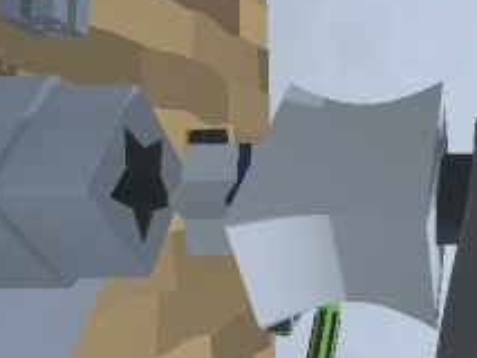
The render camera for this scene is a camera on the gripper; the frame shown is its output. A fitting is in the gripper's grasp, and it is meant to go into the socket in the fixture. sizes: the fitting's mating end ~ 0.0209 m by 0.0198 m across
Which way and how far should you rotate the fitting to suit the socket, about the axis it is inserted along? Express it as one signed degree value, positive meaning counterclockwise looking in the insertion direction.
+12°

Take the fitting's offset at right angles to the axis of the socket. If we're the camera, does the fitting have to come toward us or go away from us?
away from us

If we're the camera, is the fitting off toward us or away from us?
toward us

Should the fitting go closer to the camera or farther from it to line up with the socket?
Farther

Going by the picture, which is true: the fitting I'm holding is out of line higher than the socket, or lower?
lower

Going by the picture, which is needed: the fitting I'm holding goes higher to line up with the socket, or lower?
higher
